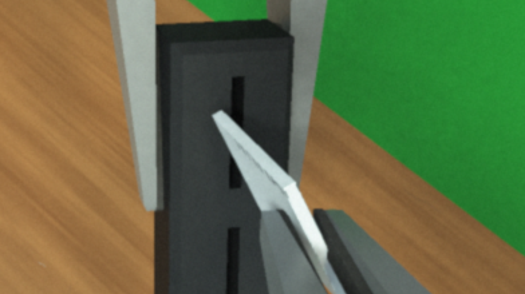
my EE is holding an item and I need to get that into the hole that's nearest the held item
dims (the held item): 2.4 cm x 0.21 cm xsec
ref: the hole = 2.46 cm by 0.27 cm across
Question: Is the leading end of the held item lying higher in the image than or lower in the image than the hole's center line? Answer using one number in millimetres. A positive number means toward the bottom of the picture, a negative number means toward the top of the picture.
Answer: 3.7
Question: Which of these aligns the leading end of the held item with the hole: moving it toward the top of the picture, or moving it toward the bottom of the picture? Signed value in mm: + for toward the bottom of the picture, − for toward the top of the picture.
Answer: -3.7
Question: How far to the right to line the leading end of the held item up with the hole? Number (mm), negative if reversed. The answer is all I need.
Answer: 0.5
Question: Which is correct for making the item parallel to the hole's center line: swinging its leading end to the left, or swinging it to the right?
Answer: Right
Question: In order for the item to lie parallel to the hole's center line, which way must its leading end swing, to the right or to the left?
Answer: Right
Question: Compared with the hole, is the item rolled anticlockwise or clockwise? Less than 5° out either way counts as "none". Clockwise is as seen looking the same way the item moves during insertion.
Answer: Anticlockwise
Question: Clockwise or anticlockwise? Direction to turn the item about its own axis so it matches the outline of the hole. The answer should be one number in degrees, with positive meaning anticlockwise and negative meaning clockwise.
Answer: -27
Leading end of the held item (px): [241, 161]
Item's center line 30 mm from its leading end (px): [313, 238]
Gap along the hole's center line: 5.1 mm
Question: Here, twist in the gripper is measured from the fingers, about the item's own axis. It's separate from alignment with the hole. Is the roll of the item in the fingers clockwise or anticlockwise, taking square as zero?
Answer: Anticlockwise
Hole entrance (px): [236, 133]
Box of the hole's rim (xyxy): [228, 76, 244, 189]
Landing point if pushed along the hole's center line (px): [233, 150]
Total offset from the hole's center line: 3.7 mm
